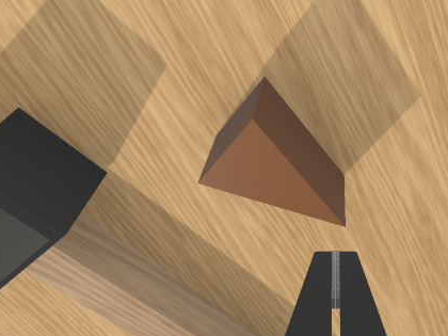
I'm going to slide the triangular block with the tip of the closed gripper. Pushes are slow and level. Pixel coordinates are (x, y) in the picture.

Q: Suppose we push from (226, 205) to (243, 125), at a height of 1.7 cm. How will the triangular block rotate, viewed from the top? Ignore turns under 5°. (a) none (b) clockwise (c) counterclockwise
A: b
